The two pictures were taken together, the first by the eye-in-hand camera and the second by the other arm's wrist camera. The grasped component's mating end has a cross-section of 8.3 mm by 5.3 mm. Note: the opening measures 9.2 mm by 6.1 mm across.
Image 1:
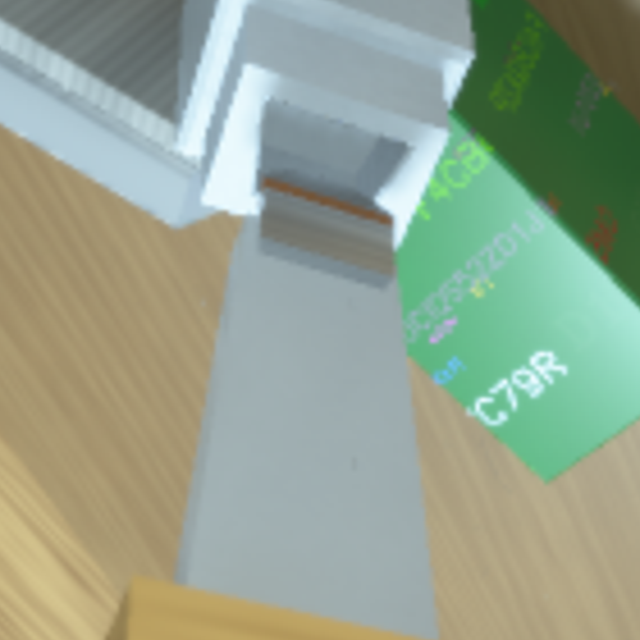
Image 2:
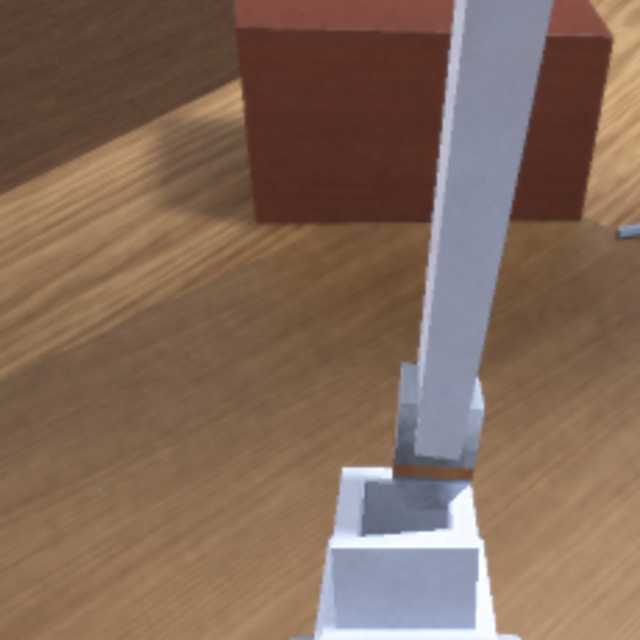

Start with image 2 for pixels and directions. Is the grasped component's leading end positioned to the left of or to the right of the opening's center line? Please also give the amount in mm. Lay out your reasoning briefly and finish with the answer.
Tip at (425, 501), opening at (405, 505)
Gap along the axis ≈ 0.3 mm
Pushed straight in, it lands at (424, 505)
Its miss has a component of 19.2 px right
Scale that way ≈ 14.08 px/mm
Offset = 19.2 / 14.08 = 1.4 mm
Final answer: Right, 1.4 mm

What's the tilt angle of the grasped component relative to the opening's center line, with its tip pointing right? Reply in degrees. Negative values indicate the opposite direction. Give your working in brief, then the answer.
Tip at (425, 501)
20 mm back along its center line: (470, 195)
If it were straight, that would be at (428, 191)
The difference has a component of 41.9 px right
At about 16.93 px/mm, that's 41.9 / 16.93 = 2.5 mm
Its tail end leans asin(2.5 / 20) = 7° that way, so its tip points left
Final answer: -7

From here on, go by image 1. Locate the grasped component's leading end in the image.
(316, 189)

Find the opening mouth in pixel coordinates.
(323, 168)

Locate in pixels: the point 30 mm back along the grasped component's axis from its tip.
(304, 590)

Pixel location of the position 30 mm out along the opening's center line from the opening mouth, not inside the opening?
(335, 526)

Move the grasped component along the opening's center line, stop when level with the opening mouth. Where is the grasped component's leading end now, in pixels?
(316, 187)
